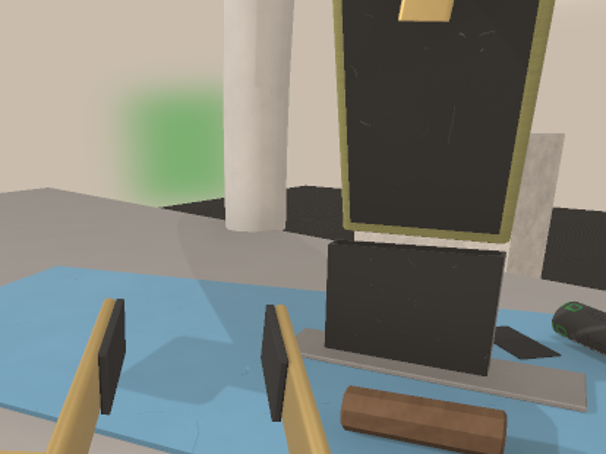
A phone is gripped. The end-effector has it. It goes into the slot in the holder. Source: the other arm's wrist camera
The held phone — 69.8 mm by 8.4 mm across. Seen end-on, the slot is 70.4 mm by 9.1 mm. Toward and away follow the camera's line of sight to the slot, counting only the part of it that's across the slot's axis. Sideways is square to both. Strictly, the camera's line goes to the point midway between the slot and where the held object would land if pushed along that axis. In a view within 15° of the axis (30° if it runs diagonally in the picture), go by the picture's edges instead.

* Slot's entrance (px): (411, 247)
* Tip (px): (421, 232)
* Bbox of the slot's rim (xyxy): [334, 240, 500, 255]
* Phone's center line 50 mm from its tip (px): (428, 126)
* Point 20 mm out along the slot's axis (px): (415, 201)
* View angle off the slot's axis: 77 deg
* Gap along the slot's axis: 5.3 mm
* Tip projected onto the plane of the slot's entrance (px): (420, 243)
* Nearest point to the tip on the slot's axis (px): (412, 235)

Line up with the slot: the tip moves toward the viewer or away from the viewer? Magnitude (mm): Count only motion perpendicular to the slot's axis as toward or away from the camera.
Can't tell exactly from this view: somewhere between 17.0 mm toward and 4.0 mm toward. A closer look or another angle would help.

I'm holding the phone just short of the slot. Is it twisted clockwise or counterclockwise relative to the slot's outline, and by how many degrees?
Counterclockwise, 2 degrees.

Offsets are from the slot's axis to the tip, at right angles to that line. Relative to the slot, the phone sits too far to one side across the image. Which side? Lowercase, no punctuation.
right

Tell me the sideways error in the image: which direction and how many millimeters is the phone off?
Right, 3.5 mm

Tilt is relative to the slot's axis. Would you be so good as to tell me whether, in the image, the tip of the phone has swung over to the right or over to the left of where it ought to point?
It has swung 2° over to the right.

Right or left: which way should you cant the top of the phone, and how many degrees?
Right, 2 degrees

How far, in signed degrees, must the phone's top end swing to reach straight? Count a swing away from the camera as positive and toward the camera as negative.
+24°
